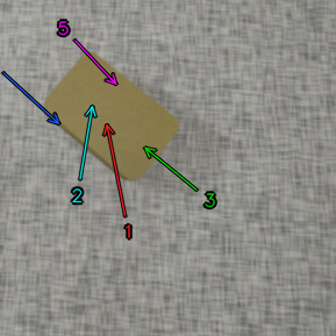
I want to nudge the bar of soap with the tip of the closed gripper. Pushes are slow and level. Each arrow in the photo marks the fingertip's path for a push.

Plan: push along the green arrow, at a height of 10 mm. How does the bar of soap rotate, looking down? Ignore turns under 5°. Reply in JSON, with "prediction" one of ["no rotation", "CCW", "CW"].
{"prediction": "no rotation"}
